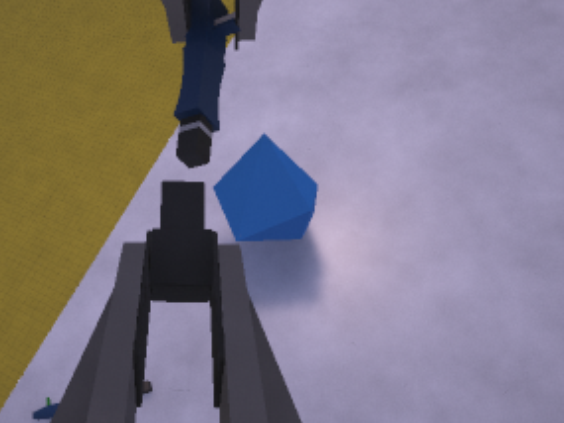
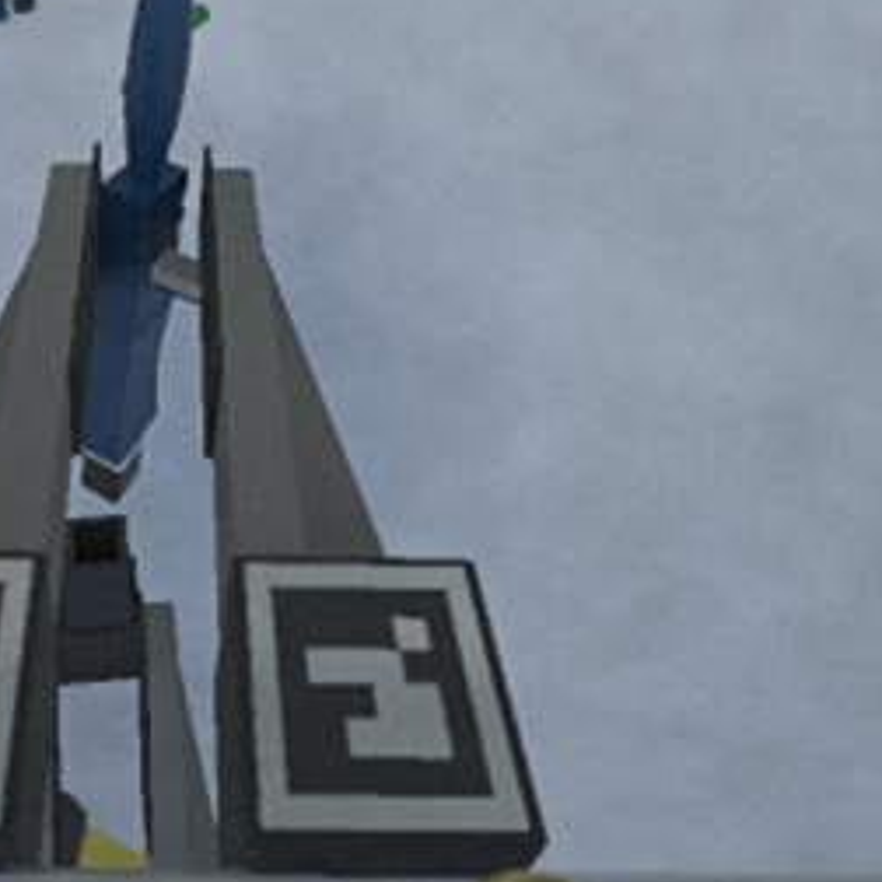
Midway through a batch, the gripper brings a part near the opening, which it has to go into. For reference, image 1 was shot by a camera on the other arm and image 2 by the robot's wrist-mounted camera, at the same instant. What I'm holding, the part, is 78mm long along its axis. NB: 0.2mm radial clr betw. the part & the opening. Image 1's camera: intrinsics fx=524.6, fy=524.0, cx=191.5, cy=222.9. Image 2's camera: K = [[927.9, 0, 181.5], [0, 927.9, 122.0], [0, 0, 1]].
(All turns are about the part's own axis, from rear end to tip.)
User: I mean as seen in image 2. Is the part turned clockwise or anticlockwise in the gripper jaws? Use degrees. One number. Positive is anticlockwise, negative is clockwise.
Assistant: -28.9

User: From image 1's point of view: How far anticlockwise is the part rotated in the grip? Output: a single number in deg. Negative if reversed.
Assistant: 28.9

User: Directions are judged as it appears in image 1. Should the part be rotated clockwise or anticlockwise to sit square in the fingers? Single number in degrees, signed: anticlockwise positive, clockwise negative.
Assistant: -28.9

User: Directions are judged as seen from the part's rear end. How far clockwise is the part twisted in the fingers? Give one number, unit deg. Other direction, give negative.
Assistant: 28.9
